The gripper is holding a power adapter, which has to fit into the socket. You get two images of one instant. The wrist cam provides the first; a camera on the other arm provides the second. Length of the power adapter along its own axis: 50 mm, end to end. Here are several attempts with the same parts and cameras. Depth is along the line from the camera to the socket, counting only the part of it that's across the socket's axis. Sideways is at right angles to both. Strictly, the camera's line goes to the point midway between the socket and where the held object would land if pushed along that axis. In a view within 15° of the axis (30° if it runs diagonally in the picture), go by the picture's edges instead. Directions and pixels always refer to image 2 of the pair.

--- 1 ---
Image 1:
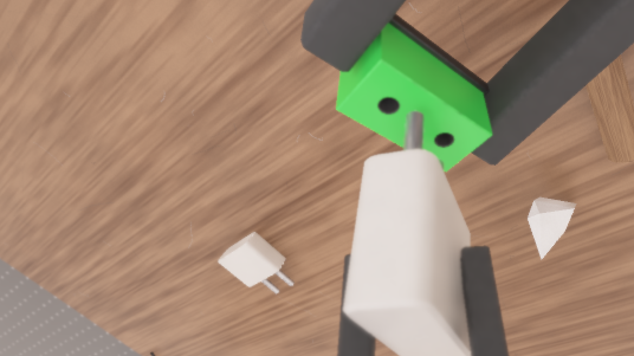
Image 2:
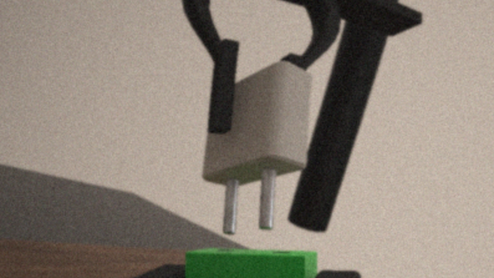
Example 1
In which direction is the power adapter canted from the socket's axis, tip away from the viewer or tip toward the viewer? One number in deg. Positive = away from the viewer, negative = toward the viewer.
-9

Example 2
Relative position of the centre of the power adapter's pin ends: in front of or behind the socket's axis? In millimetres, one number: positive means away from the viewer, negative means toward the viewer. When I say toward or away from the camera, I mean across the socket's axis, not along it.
-0.3

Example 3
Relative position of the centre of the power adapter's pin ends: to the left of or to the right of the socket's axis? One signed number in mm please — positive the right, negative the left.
-1.9

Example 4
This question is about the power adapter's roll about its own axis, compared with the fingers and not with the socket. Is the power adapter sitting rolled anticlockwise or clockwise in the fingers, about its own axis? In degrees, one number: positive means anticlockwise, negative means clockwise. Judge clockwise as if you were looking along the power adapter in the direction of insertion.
+16
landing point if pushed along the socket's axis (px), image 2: (246, 251)

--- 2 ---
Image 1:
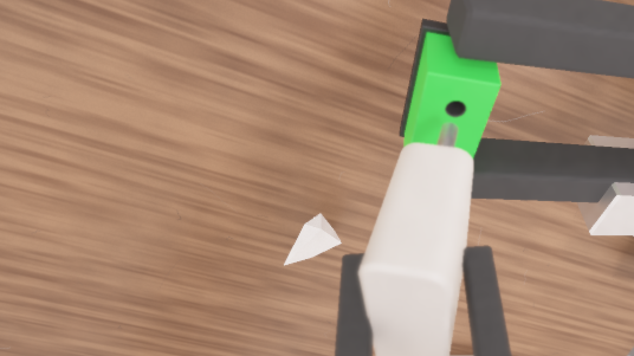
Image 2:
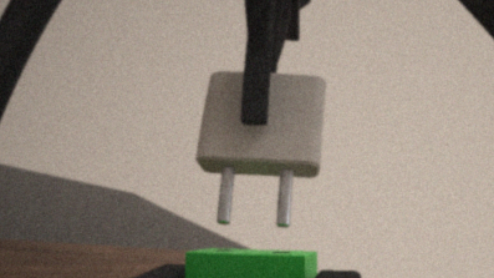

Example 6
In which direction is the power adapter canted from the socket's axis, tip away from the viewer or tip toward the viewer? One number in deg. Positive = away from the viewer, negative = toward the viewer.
-11

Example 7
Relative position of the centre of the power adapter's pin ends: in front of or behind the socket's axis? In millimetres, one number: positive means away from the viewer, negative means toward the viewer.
-0.1

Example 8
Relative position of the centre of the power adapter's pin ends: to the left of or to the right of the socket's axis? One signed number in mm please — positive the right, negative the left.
+0.1

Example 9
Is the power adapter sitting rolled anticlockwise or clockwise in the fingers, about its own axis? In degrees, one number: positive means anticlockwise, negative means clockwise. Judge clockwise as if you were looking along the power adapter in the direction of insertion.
0
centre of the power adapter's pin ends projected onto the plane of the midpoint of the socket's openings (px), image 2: (252, 251)

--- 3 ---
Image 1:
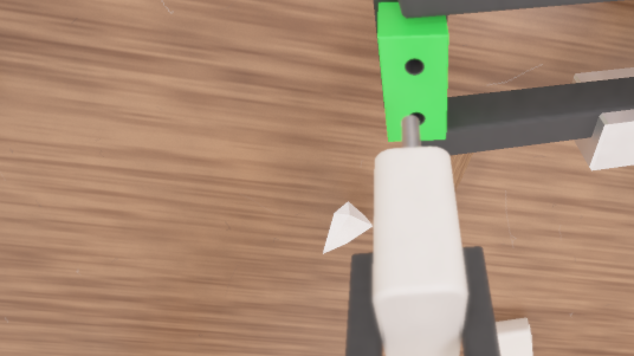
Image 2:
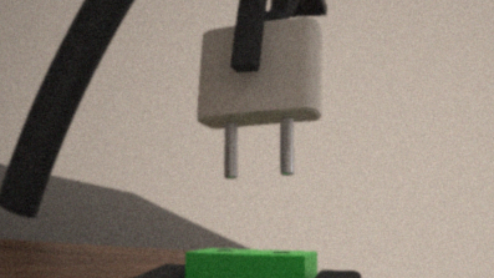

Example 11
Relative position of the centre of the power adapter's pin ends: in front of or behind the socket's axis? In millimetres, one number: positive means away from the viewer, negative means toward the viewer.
+1.6

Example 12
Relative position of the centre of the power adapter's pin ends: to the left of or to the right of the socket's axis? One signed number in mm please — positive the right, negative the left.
+1.5

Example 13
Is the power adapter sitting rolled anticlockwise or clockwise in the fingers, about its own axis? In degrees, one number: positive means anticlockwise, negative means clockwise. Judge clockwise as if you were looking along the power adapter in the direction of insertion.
0
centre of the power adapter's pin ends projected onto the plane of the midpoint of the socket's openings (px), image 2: (257, 251)

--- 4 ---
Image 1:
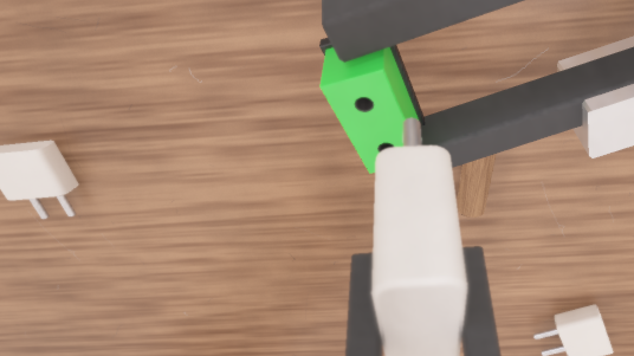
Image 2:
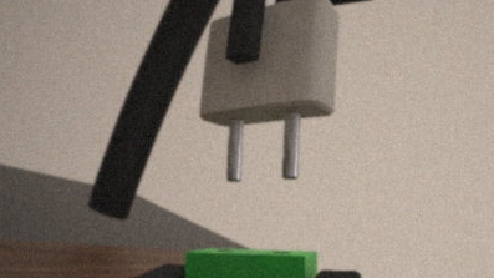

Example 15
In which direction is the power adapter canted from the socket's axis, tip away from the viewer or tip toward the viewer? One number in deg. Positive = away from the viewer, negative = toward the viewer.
0

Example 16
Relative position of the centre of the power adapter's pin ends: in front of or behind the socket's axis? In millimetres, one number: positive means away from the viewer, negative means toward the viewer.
-14.5

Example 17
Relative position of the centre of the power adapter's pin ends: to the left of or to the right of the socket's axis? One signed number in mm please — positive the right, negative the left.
+2.1

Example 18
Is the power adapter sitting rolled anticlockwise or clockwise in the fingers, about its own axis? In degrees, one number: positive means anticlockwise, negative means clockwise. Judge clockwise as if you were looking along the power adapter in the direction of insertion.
0
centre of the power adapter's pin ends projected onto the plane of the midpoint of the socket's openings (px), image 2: (259, 255)

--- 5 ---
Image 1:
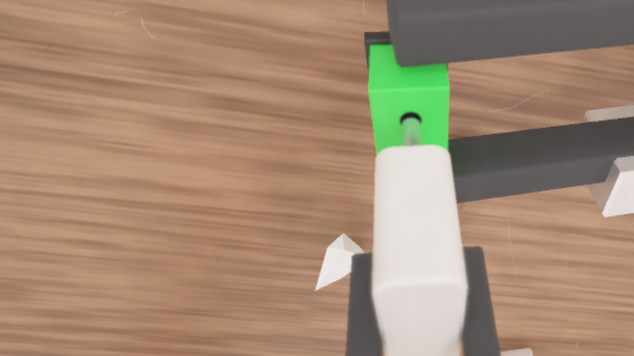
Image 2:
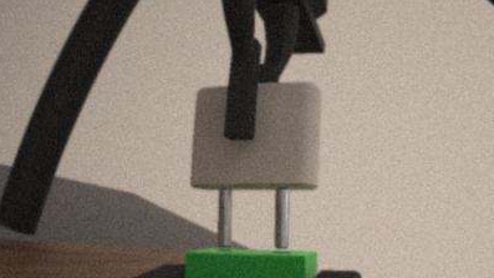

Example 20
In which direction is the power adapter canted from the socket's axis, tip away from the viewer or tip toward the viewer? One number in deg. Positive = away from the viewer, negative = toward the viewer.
0

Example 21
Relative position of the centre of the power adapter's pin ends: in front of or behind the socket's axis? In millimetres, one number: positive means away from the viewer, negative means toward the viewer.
0.0

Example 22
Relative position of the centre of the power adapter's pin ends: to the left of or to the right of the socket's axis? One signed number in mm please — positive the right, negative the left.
0.0

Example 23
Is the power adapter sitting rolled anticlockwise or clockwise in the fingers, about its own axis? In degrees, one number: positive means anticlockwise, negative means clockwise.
0
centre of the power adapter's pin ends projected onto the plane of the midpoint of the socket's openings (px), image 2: (252, 251)

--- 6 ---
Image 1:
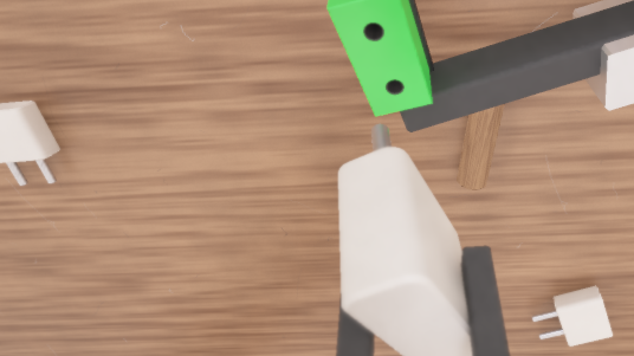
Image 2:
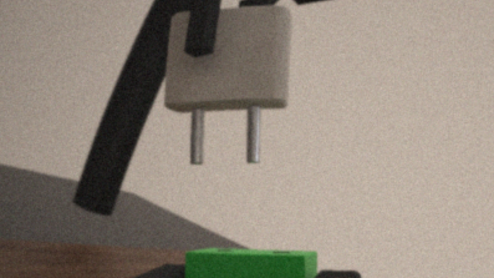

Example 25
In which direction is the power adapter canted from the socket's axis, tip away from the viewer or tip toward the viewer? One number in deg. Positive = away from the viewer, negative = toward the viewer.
+5

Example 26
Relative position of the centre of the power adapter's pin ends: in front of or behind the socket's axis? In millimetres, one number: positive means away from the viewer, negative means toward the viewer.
+4.1

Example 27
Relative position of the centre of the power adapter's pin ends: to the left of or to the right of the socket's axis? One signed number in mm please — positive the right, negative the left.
-9.6

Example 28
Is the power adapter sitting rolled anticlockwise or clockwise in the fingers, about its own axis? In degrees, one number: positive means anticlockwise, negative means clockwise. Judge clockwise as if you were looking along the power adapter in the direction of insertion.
+21
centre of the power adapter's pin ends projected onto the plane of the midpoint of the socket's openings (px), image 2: (222, 250)
